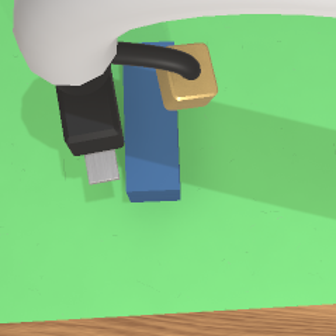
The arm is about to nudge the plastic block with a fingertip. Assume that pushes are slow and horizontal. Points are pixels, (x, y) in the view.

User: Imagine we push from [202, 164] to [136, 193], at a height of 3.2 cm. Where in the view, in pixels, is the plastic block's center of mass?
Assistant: [152, 122]

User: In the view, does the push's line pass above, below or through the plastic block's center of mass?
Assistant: Below it

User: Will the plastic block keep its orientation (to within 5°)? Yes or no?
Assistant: No
